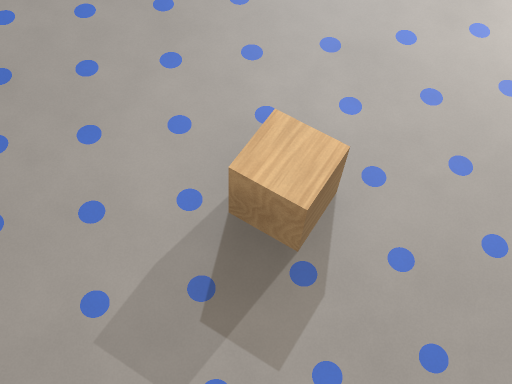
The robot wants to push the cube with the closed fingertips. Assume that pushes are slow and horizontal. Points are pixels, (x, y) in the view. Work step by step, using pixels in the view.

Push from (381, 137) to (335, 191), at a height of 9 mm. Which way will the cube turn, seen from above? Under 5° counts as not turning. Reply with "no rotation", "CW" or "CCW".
Center of mass: (286, 180)
Looking along the push, its line passes 16 mm left of the center of mass.
Pushing on the left turns it clockwise.
Answer: CW
